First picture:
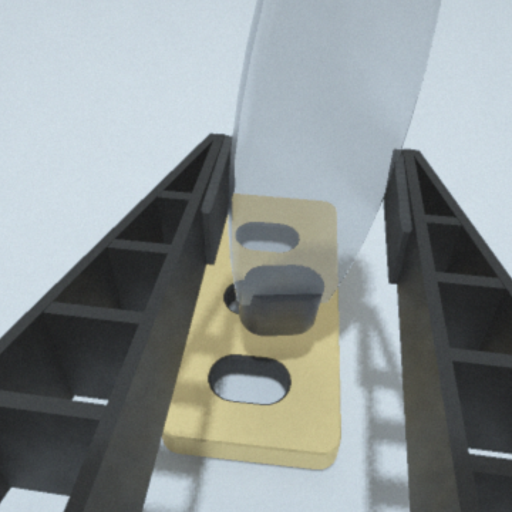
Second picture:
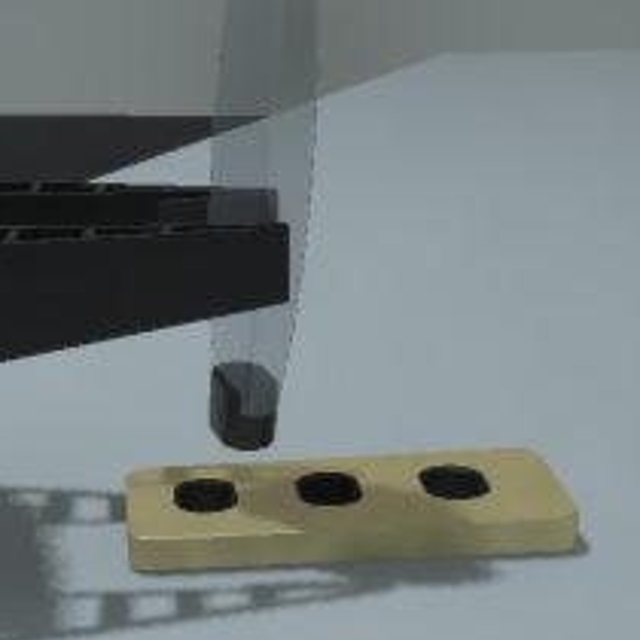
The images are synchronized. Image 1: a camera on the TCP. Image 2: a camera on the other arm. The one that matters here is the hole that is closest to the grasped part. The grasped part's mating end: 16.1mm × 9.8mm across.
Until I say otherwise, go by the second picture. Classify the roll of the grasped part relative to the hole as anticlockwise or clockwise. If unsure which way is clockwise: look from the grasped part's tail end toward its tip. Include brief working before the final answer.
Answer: Across its tip, its midline runs from [216, 436] to [265, 430]
Matched to the hole, that would run from [214, 433] to [267, 433]
So it's rolled about 15° anticlockwise
Final answer: Anticlockwise
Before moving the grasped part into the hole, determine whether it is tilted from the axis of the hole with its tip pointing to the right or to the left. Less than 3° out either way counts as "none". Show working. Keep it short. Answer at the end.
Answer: Tip at [241, 433]
50 mm back along its center line: [261, 146]
If it were straight, that would be at [241, 140]
The difference has a component of 19.7 px to the right
At about 6.26 px/mm, that's 19.7 / 6.26 = 3.1 mm
Its tail end leans asin(3.1 / 50) = 4° that way, so its tip points to the left
Final answer: Left
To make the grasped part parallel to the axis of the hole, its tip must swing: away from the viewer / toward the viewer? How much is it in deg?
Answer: Toward, 6°
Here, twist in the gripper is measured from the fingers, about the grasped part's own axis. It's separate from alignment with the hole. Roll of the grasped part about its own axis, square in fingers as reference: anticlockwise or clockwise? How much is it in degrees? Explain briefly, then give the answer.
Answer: Across its tip, its midline runs from [216, 436] to [265, 430]
Square in the fingers, that would run from [214, 432] to [267, 433]
So it's rolled about 17° anticlockwise
Final answer: Anticlockwise, 17°
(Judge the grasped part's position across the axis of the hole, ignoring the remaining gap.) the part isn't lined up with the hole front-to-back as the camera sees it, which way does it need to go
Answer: back, away from the camera
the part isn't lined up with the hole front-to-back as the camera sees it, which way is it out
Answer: forward, toward the camera
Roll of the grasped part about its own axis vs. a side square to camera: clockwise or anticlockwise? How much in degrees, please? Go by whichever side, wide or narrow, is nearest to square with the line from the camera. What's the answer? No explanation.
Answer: Anticlockwise, 21°
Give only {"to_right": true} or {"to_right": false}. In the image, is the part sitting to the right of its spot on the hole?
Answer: {"to_right": true}
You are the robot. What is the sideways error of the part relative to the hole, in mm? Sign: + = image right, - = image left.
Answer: +6.5 mm
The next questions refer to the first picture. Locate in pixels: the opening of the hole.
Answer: [249, 378]
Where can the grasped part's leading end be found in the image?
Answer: [276, 317]
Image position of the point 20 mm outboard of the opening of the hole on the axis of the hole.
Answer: [251, 318]
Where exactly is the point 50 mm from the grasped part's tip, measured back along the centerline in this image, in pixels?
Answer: [326, 101]
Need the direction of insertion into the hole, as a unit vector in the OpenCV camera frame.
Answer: [-0.03, 0.78, 0.63]
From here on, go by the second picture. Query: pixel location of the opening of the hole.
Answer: [205, 495]
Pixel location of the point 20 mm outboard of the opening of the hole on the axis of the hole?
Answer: [204, 391]
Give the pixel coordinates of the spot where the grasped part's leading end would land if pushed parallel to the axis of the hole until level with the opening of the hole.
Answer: [240, 502]
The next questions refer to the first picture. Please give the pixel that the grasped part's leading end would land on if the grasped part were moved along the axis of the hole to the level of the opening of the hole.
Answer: [273, 356]
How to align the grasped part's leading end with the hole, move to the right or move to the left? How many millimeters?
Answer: Left, 4.9 mm
